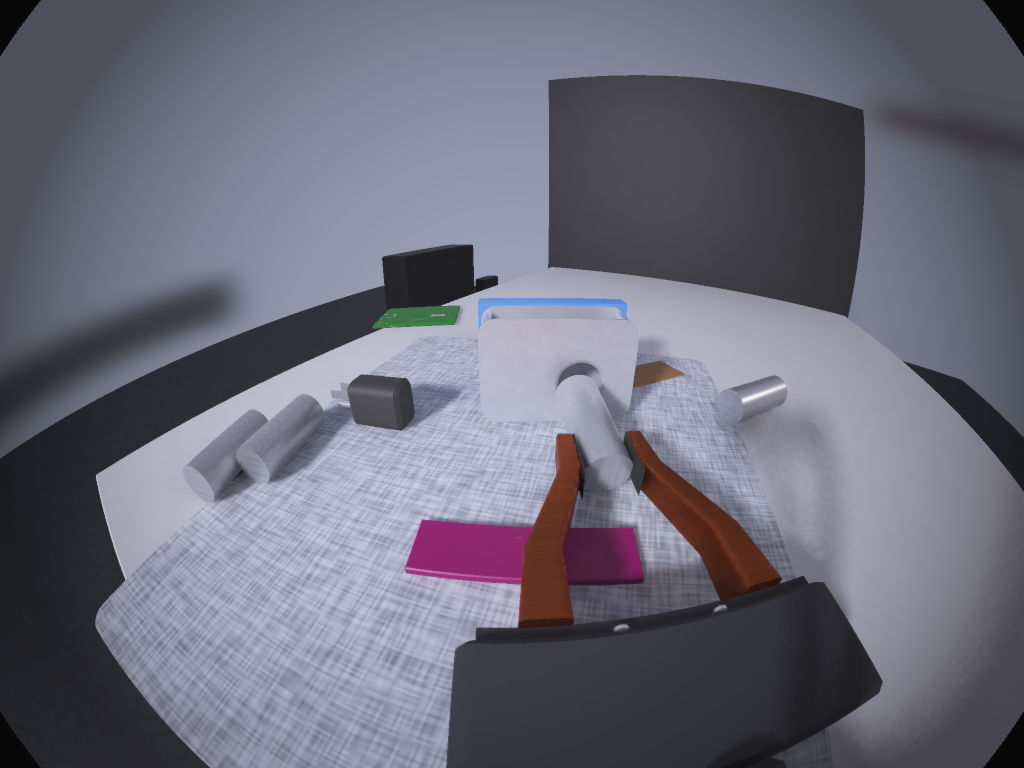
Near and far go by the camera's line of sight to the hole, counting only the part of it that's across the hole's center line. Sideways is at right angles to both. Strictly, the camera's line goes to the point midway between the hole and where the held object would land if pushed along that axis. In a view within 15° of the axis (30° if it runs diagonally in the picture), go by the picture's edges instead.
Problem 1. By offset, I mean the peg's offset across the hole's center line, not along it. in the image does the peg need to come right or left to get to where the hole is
right
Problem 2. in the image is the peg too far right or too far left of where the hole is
too far left
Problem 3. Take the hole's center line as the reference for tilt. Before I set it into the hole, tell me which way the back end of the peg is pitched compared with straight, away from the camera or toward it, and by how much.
Away from the camera by 11°
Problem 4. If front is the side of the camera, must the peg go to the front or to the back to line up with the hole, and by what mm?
To the back, 2.1 mm.
